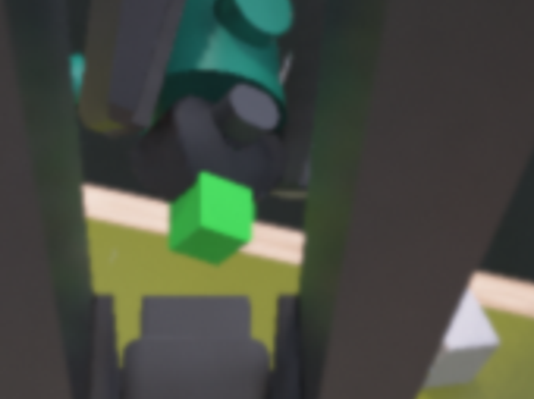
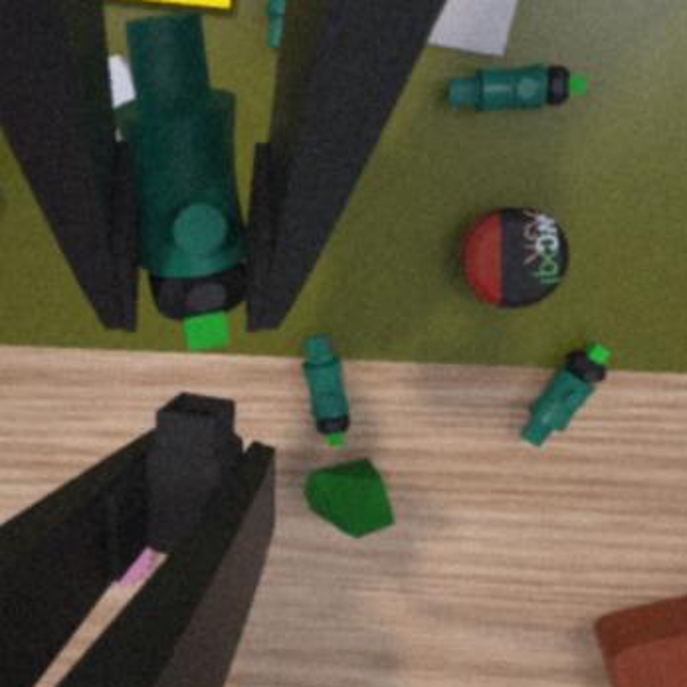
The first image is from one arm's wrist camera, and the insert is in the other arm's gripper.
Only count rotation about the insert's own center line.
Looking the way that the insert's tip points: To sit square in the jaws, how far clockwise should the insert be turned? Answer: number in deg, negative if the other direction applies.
10.4
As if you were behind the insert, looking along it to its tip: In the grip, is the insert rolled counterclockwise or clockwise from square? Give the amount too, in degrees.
counterclockwise, 10.4°
